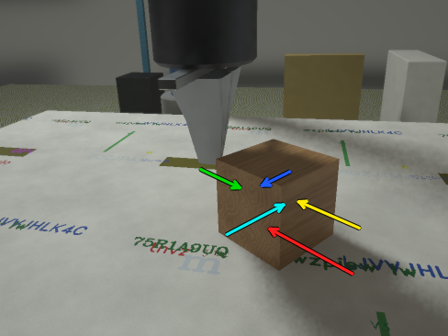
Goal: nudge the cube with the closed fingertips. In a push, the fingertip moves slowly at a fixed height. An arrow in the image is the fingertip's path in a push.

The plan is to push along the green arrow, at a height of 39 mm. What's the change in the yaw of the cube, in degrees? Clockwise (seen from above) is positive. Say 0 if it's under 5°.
-25
